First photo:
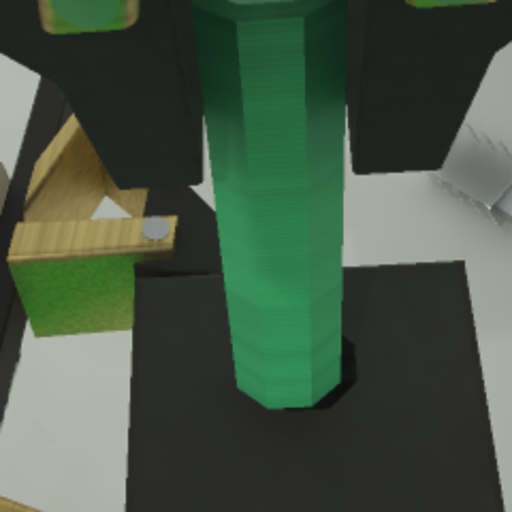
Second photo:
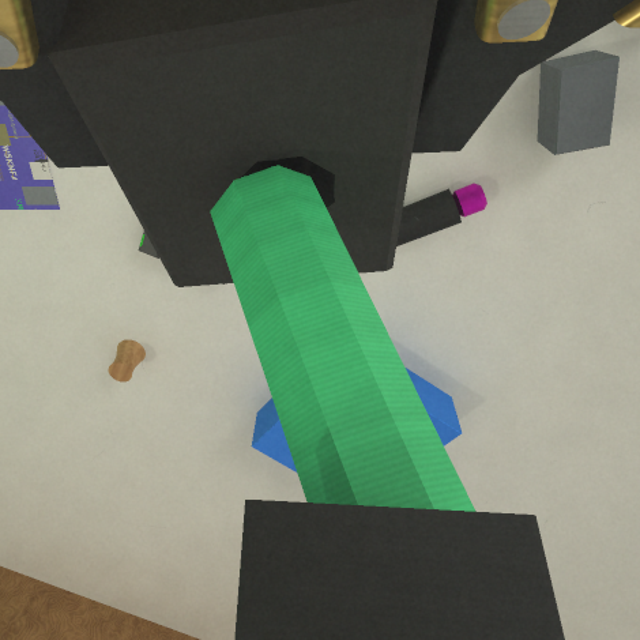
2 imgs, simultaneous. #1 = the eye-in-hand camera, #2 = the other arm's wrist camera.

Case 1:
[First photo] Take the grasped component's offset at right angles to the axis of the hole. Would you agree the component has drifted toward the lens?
Yes
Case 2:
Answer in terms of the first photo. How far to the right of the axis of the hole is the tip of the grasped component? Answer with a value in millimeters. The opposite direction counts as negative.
-2.6
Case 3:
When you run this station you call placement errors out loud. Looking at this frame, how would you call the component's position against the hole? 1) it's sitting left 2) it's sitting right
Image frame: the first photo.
1
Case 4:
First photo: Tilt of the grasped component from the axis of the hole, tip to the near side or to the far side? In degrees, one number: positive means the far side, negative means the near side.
-17
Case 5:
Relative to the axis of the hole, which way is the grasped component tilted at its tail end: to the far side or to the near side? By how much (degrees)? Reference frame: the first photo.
far side, 17°
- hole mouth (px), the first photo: (306, 364)
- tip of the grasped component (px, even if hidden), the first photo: (288, 374)
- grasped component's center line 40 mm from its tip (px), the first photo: (274, 109)
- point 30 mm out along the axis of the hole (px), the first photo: (306, 242)
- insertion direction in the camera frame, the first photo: [0.07, 0.42, 0.91]
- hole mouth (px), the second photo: (284, 194)
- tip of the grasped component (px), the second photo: (260, 202)
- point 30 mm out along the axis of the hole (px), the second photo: (292, 394)
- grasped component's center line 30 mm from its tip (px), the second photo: (342, 402)
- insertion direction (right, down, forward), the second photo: [0.02, -0.88, 0.48]
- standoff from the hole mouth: 3.4 mm
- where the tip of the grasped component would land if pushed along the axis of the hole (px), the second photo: (260, 183)
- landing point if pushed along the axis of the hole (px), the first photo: (288, 384)
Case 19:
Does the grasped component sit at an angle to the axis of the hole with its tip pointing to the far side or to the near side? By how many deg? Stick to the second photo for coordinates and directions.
far side, 2°
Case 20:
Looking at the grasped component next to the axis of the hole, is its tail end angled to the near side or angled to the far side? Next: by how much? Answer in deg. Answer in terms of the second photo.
near side, 2°
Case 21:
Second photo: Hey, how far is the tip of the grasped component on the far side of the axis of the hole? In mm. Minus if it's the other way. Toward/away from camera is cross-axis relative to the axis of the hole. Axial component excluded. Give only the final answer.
-2.4
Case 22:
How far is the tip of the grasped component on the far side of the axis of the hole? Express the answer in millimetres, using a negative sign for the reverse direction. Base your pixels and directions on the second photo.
-2.4
